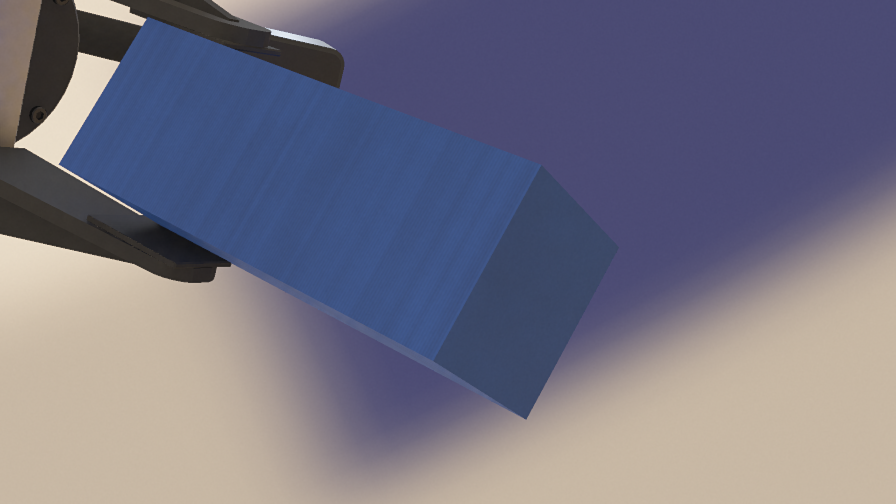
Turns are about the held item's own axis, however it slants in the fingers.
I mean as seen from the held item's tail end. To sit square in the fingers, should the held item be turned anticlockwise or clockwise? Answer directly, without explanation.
clockwise
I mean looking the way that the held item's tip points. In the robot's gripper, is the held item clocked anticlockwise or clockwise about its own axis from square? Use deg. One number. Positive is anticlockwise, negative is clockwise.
+23.7
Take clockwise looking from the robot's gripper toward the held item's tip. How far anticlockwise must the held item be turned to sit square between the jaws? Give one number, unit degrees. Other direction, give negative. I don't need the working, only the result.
-23.7
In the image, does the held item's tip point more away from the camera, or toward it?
toward
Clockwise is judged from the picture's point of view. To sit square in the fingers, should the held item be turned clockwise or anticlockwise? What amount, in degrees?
23.7° anticlockwise
